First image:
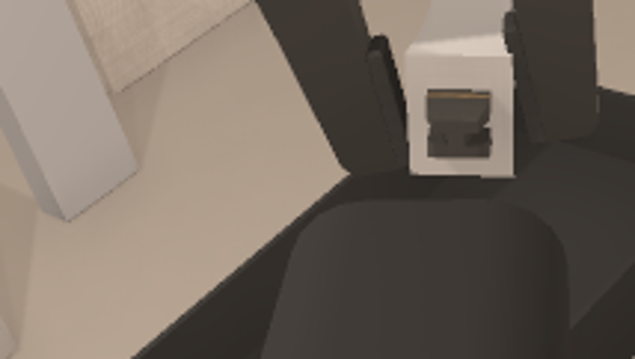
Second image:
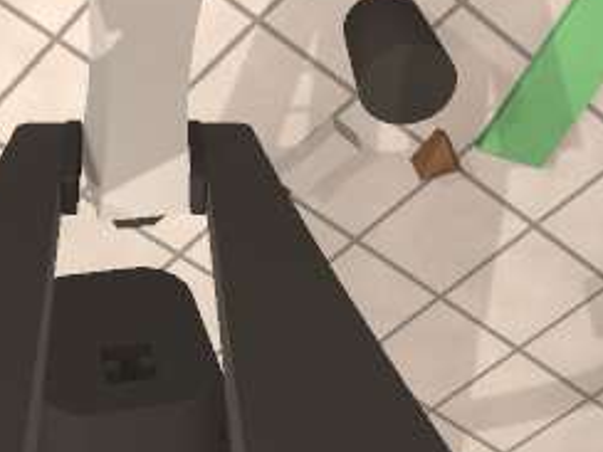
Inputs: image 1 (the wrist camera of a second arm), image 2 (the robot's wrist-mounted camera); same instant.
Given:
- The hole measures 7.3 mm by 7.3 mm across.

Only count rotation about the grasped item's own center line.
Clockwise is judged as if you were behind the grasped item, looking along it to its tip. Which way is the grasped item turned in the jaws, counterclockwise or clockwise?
Counterclockwise

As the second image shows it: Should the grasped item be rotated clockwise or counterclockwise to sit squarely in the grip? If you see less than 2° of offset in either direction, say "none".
Clockwise

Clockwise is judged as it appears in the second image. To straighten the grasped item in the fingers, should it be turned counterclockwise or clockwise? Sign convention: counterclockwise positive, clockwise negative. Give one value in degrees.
-12

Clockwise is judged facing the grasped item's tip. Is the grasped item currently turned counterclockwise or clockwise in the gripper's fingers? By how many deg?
Clockwise, 12°
